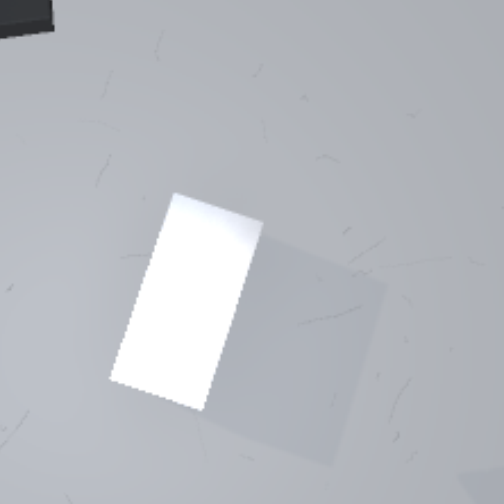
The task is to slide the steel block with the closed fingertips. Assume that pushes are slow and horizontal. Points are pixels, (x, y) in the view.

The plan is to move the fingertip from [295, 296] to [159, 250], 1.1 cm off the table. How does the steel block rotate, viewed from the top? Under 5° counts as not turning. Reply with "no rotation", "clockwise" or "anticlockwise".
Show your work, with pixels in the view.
In the view, it goes mostly left.
The center of mass is at [187, 301].
The push's line passes above the center of mass.
Pushing left, above the center of mass, turns it counterclockwise.
Answer: anticlockwise
